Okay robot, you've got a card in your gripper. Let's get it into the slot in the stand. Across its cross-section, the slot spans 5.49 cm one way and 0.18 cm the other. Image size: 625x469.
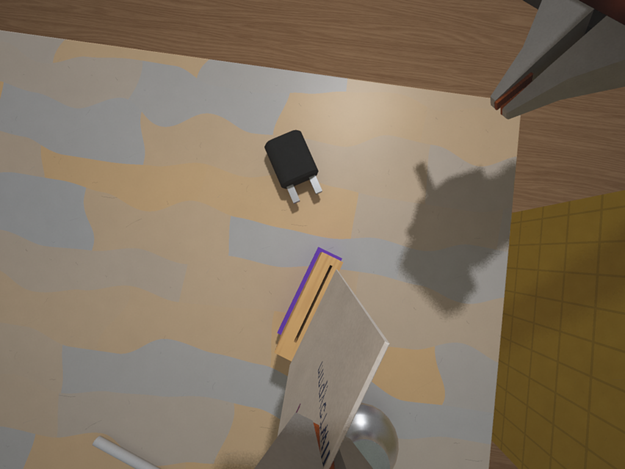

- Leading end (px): (313, 317)
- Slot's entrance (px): (313, 303)
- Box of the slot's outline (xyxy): [294, 265, 332, 342]
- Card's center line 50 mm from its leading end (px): (314, 371)
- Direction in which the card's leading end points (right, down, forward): [0.00, 0.00, 1.00]
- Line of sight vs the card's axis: 18 deg
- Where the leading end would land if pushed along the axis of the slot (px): (313, 302)
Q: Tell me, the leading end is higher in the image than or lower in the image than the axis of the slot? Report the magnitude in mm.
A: Higher, 0.3 mm
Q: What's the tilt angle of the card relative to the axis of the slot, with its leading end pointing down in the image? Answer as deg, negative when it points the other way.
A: -4
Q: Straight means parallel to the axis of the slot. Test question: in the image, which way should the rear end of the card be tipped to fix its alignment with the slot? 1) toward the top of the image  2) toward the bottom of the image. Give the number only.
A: 1
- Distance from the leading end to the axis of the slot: 0.4 mm
